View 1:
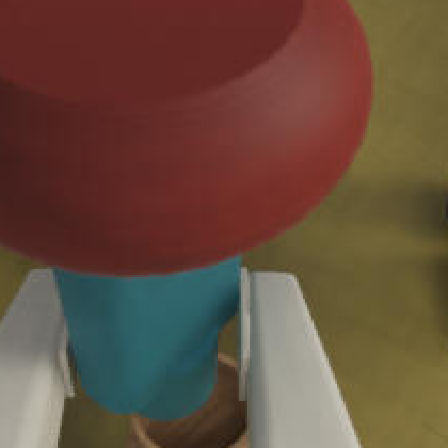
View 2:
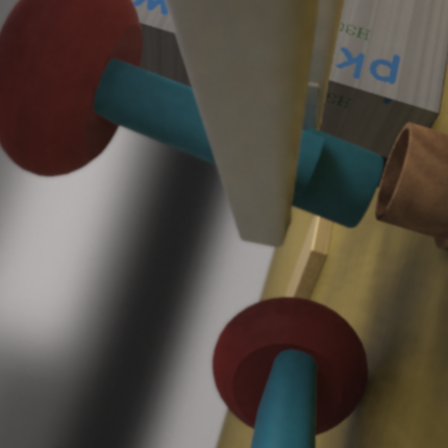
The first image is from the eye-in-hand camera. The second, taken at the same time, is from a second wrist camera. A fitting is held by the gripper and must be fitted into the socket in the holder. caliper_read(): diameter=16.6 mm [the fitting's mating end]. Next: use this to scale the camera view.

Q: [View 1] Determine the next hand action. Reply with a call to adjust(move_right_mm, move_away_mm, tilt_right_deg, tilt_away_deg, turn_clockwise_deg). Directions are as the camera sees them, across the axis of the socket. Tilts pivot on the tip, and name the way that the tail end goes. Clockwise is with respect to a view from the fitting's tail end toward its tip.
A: adjust(4.2, -3.9, -1, 5, 0)
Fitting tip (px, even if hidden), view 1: (164, 375)
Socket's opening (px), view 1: (194, 405)
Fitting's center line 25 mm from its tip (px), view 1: (157, 294)
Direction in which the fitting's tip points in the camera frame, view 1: [-0.03, 0.46, 0.89]
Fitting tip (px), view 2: (367, 192)
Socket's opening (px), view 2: (392, 171)
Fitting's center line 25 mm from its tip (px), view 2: (255, 148)
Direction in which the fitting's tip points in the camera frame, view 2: [0.93, 0.36, 0.06]
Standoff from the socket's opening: 3.9 mm
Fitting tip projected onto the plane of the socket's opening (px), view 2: (384, 198)
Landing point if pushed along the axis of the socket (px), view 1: (166, 386)
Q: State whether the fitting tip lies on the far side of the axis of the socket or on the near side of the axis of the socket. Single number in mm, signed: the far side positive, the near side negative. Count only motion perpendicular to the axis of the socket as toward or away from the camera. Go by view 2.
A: -1.0
